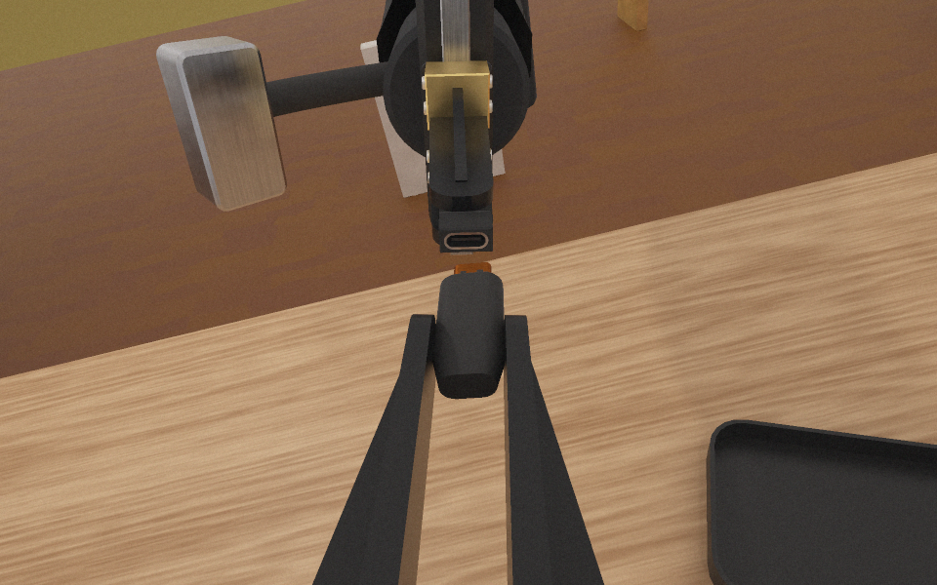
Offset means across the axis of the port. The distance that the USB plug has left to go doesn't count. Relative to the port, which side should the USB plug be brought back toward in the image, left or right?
Left

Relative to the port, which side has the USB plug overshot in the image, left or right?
Right

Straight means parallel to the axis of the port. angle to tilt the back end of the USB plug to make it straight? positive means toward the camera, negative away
+5°

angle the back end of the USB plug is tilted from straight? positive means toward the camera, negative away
-5°

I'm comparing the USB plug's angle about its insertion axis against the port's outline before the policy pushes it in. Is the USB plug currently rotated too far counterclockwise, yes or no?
Yes.

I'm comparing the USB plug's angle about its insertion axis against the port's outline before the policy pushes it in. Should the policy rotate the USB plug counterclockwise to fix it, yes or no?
No.

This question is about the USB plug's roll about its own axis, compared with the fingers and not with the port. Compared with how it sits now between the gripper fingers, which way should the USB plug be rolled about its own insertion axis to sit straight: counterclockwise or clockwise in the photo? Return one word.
clockwise

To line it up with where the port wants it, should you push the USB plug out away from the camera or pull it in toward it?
Pull in

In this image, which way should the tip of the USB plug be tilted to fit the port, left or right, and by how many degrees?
Left, 4 degrees

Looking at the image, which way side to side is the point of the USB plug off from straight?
Right

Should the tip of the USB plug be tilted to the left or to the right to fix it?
The tip should be tilted to the left.
